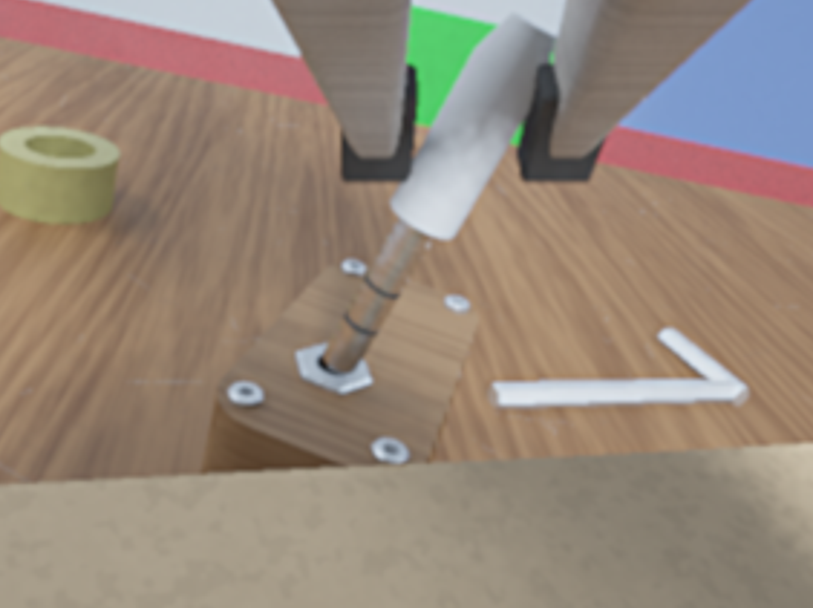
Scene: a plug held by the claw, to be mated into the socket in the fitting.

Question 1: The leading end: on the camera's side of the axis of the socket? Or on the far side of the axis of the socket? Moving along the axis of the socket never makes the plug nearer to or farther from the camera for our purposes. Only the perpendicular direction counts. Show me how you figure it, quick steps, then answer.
Leading end at (337,364), socket at (334,364)
Gap along the axis ≈ 2.3 mm
Pushed straight in, it lands at (334,376)
Its miss has a component of 11.0 px towards the camera
Scale that way ≈ 3.2 px/mm
Offset = 11.0 / 3.2 = 3.4 mm
Answer: Camera's side

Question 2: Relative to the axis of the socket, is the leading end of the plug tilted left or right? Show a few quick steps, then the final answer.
Leading end at (337,364)
50 mm back along its center line: (488,103)
If it were straight, that would be at (411,74)
The difference has a component of 81.6 px right
At about 6.92 px/mm, that's 81.6 / 6.92 = 11.8 mm
Its rear end leans asin(11.8 / 50) = 14° that way, so its leading end points left
Answer: Left
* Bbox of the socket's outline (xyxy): [315, 353, 353, 376]
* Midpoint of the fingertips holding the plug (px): (463,166)
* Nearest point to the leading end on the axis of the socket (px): (337,353)
